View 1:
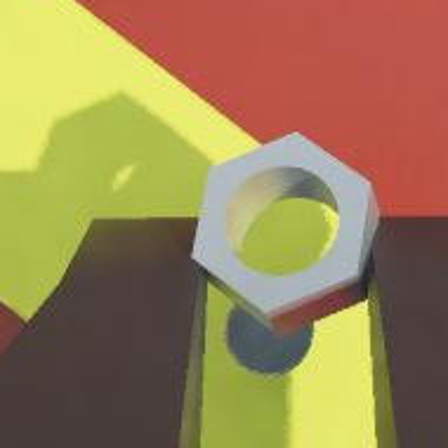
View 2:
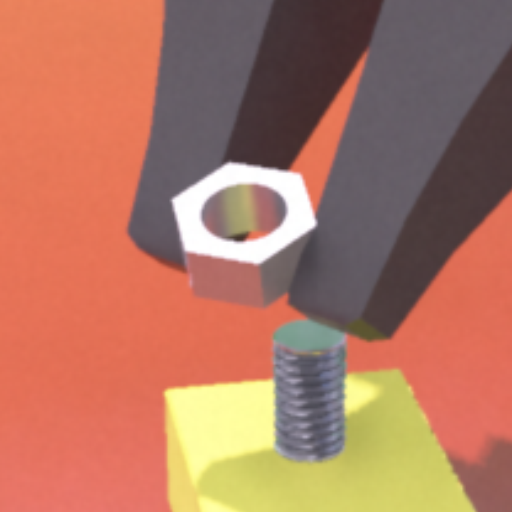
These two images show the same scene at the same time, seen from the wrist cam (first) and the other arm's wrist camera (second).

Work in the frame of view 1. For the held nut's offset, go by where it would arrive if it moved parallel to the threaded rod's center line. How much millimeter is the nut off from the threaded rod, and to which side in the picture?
2 mm to the right
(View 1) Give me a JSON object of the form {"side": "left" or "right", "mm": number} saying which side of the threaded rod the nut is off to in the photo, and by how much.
{"side": "right", "mm": 2}
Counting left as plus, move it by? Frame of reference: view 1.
2 mm
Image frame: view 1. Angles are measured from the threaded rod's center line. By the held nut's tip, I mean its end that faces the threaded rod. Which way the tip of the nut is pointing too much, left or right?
It points too much to the right.
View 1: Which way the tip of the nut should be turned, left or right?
It should be turned to the left.
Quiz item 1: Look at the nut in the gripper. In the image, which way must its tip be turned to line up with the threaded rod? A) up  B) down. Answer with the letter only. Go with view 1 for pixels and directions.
A
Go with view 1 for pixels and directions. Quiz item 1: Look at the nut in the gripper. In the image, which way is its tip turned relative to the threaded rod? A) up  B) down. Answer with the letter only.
B
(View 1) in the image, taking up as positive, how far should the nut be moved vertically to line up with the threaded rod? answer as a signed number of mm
-5 mm
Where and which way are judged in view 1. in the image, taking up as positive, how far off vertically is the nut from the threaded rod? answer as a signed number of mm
+5 mm
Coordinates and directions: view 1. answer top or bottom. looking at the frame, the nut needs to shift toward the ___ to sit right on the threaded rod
bottom
